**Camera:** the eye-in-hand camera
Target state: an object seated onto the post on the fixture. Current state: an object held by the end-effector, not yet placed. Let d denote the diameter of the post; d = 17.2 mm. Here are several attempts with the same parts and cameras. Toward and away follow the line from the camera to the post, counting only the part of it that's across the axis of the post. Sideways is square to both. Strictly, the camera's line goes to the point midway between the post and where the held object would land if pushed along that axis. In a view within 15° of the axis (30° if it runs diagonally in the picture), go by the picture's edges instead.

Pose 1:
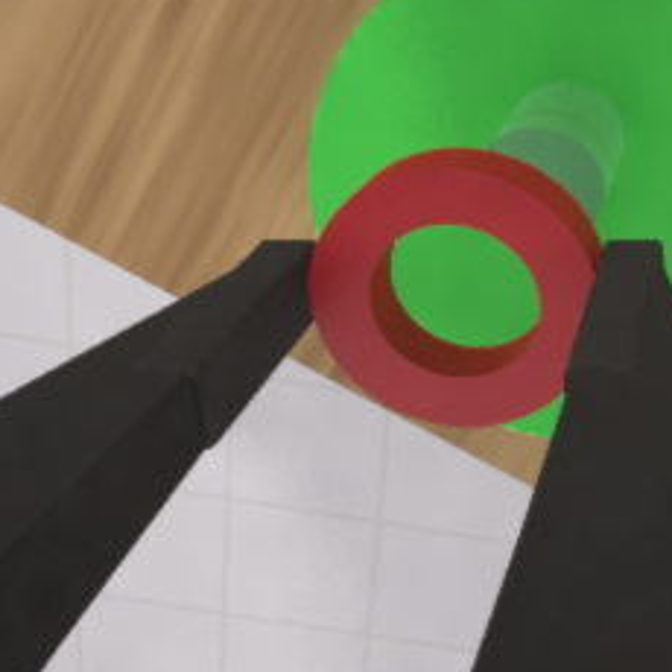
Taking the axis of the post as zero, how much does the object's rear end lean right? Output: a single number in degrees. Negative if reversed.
-1
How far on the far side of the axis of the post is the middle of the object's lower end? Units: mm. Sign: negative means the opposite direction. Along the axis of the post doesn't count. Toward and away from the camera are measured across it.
11.3
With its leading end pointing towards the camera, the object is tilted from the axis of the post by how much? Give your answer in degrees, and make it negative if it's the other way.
0

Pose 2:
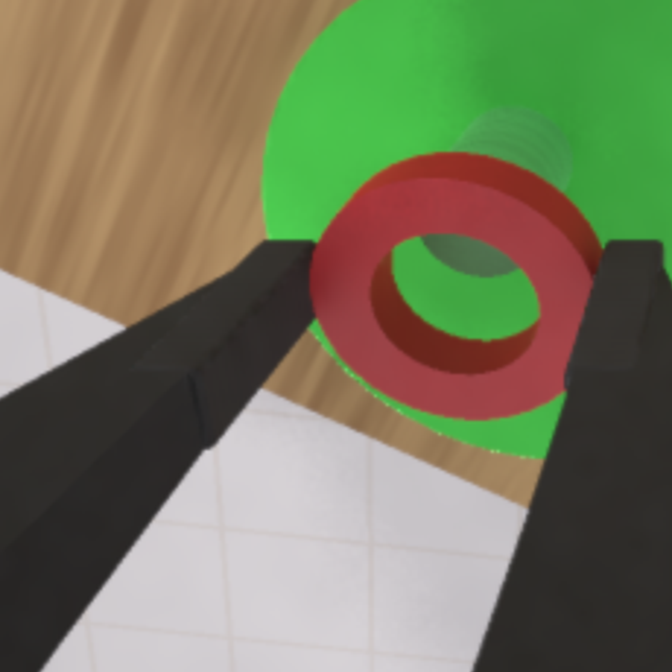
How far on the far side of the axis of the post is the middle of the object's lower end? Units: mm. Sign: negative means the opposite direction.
3.8
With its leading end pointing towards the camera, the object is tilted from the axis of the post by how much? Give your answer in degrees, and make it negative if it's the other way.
4

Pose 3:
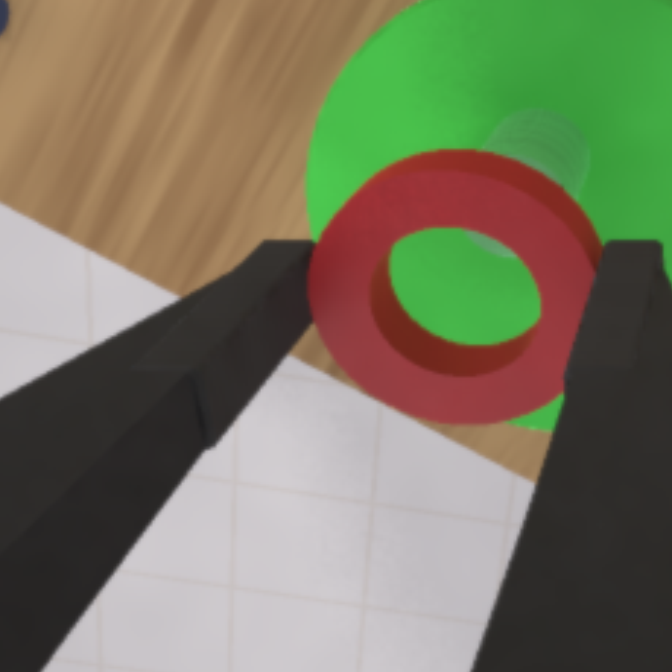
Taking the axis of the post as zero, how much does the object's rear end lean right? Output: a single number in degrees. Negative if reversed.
0
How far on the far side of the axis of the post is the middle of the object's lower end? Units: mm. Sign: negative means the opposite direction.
-1.2
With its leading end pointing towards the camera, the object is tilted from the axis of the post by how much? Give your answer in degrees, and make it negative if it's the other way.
0

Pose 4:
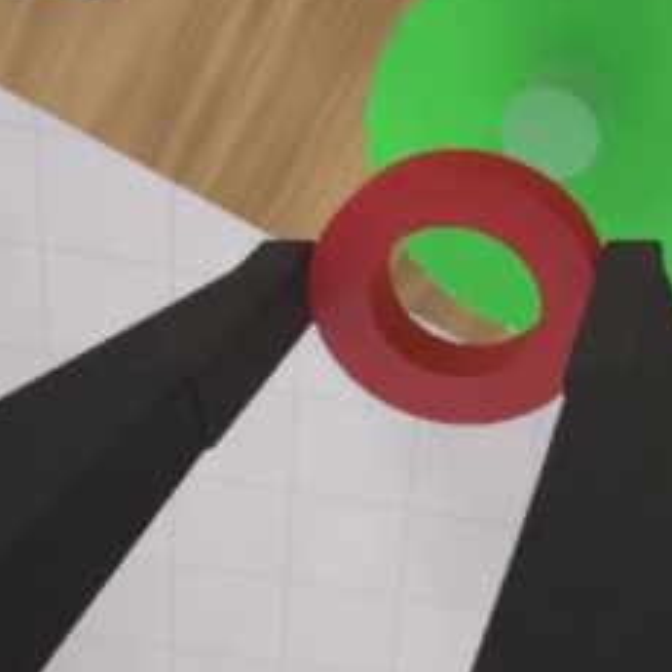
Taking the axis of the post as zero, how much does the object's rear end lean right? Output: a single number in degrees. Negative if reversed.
0
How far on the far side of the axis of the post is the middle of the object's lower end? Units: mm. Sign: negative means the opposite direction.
0.0
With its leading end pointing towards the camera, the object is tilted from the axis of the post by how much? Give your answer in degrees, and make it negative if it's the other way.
0

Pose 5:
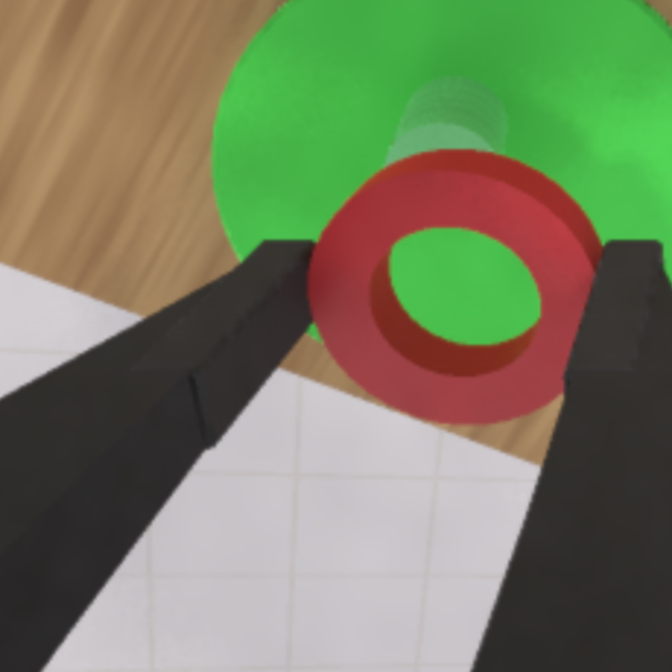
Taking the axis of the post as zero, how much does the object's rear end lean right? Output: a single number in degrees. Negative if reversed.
-11
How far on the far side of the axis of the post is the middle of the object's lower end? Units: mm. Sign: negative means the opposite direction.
-2.2
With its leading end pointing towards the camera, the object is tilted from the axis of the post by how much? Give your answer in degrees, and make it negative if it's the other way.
0

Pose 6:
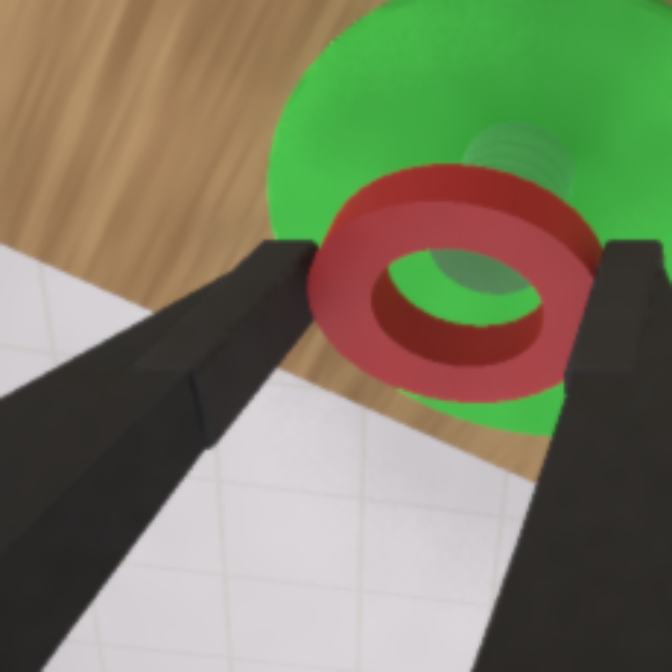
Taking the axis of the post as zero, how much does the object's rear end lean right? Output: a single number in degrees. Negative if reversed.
4
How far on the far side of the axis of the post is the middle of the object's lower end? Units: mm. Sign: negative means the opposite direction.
-2.4
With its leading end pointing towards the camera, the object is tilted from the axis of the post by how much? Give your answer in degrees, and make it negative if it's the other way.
7

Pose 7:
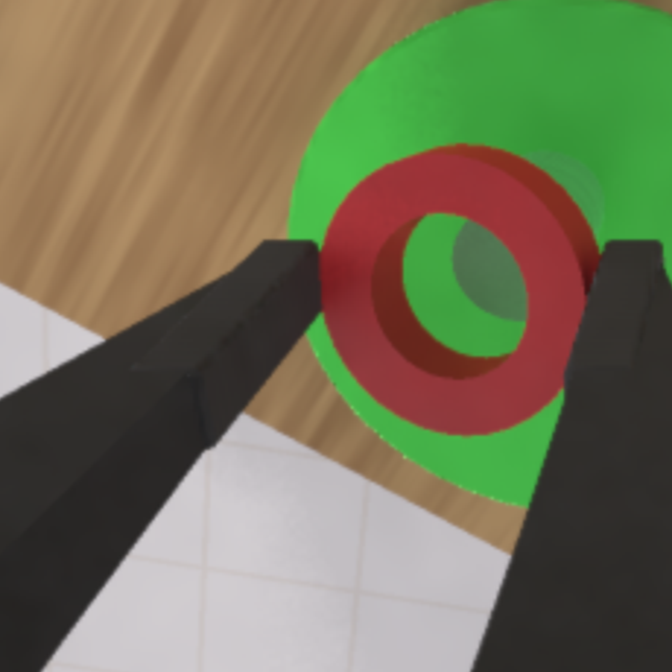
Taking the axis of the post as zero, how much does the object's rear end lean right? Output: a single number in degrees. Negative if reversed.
-15
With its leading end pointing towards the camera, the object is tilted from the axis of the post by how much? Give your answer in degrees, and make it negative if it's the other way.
-2

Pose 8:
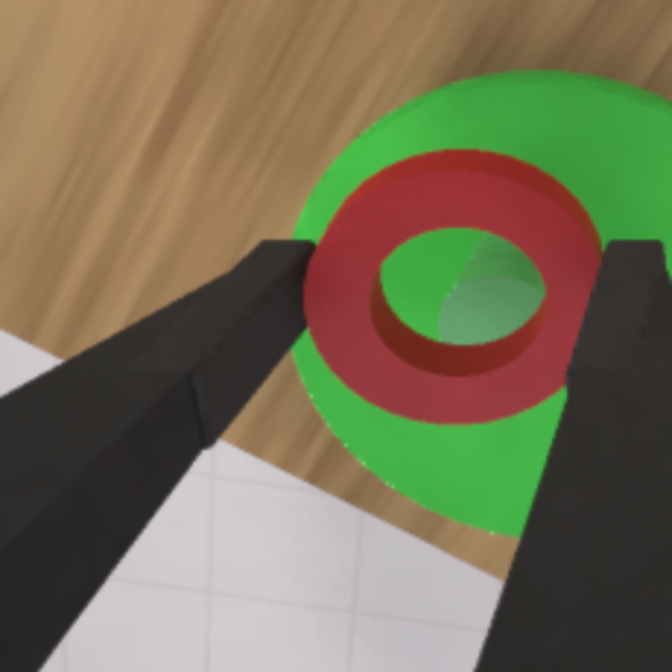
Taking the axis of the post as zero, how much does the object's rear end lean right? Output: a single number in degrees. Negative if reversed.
8
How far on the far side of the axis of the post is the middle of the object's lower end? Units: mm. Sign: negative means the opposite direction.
-13.0
